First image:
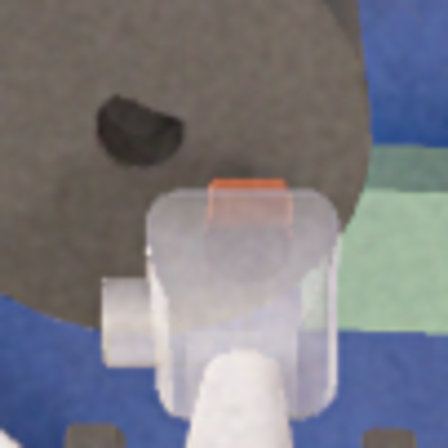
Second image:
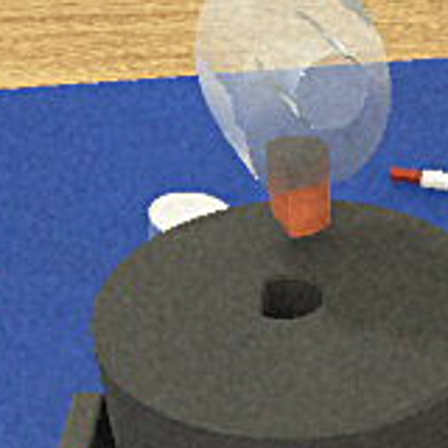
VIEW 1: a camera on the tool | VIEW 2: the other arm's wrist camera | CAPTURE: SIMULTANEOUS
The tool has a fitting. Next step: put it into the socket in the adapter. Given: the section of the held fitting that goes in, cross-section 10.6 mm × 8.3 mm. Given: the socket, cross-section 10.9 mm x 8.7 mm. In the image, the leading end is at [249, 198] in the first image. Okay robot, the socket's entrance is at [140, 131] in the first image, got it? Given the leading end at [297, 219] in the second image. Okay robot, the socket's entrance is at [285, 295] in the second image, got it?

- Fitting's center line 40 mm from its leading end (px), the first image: [241, 391]
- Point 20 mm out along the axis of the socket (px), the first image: [131, 217]
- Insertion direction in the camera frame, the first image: [-0.07, -0.65, 0.76]
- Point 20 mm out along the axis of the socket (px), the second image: [278, 172]
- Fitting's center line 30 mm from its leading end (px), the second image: [288, 28]
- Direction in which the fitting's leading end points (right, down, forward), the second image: [0.00, 0.74, 0.67]
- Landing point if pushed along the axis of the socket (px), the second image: [298, 241]
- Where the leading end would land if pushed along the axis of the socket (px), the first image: [249, 181]

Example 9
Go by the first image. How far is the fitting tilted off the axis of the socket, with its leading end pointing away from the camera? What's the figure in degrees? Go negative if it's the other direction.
0

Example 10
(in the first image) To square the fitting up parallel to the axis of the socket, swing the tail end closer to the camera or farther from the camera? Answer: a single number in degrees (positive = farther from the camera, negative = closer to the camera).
0

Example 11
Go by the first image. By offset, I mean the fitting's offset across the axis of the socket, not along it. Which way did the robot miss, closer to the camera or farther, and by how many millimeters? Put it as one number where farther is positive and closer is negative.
+6.0 mm

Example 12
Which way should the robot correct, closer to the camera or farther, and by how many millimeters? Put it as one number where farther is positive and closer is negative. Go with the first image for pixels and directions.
-6.0 mm

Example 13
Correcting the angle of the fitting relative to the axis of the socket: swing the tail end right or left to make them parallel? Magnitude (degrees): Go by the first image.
Right, 1°

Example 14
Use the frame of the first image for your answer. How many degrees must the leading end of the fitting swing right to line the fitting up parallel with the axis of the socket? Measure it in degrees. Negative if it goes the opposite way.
-1

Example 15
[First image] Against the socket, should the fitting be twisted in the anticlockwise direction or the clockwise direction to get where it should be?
clockwise

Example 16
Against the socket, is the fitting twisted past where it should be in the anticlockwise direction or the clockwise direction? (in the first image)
anticlockwise

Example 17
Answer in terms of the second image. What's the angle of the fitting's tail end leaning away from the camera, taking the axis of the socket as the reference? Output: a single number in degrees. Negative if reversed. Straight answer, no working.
-1
